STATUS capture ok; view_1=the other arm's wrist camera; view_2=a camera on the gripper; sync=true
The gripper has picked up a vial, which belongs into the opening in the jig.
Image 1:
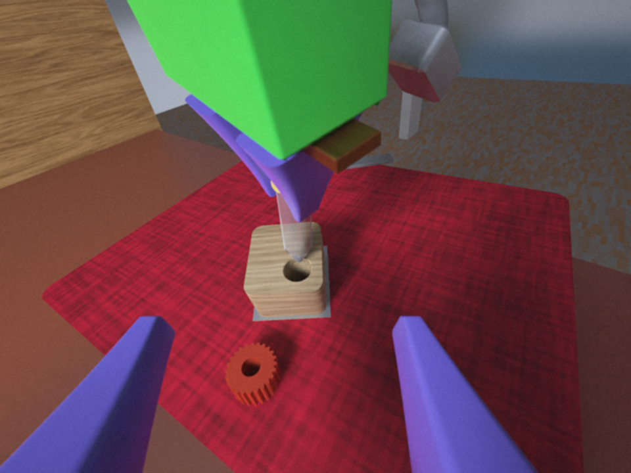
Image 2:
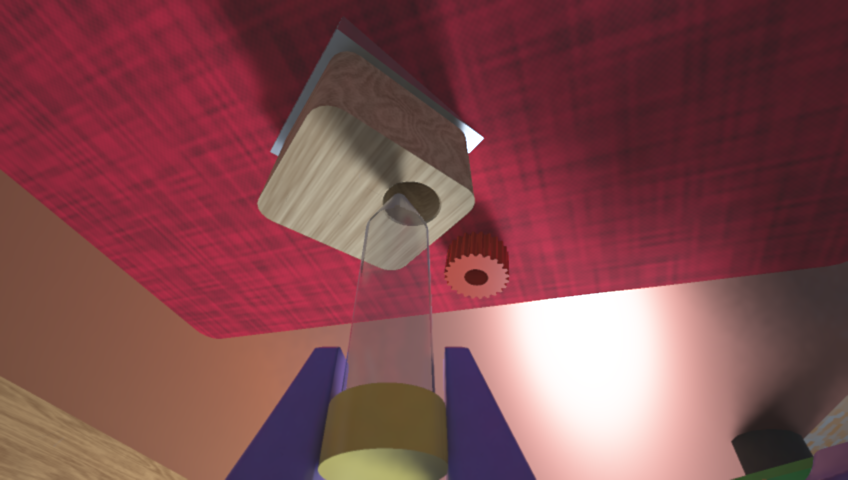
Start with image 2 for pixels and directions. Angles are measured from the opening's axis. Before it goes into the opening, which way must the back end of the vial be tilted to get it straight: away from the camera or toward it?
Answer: The back end must be tilted 6° away from the camera.
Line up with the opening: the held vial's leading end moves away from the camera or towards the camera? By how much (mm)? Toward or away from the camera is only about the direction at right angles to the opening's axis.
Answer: away, 5 mm
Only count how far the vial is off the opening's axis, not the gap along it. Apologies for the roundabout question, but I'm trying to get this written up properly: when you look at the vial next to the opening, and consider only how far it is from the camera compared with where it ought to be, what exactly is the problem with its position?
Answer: It's too close to the camera
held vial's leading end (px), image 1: [299, 259]
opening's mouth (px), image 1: [297, 268]
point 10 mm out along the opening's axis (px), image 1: [295, 261]
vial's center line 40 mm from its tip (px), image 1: [296, 223]
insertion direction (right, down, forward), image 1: [0.11, 0.63, 0.77]
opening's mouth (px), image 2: [411, 205]
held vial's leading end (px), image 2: [399, 199]
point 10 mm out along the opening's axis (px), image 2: [410, 223]
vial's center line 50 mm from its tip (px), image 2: [393, 312]
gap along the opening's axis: 3 mm
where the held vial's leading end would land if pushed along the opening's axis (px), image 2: [399, 194]
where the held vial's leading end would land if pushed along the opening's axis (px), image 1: [299, 261]
